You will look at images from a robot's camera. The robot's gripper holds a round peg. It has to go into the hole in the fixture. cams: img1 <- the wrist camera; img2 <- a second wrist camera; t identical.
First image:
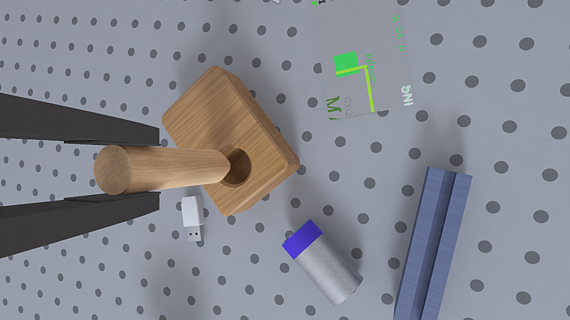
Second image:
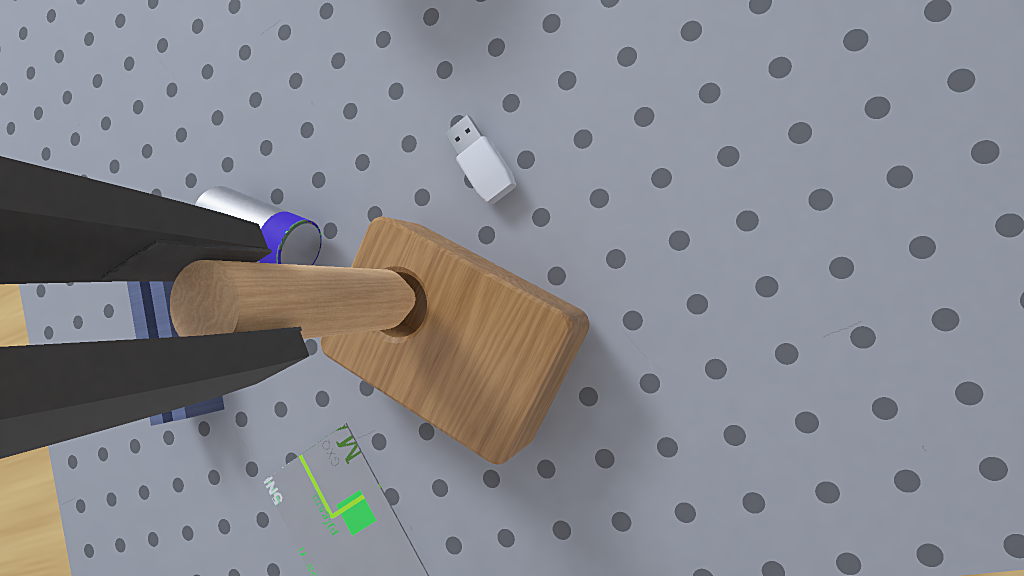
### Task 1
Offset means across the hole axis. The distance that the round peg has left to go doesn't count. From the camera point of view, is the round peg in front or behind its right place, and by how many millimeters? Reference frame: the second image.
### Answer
In front, 4.9 mm

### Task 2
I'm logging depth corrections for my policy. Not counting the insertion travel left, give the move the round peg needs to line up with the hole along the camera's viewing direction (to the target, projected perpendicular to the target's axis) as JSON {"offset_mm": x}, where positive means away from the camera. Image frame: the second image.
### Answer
{"offset_mm": 4.9}

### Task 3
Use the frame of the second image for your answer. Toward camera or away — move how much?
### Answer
4.9 mm away from the camera.

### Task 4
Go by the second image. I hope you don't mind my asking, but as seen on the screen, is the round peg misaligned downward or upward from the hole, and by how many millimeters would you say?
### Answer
Upward, 2.1 mm

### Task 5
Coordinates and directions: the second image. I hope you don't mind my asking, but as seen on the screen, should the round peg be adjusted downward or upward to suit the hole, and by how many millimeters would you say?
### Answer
Downward, 2.1 mm

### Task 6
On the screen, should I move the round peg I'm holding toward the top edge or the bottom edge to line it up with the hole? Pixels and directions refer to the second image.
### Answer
bottom
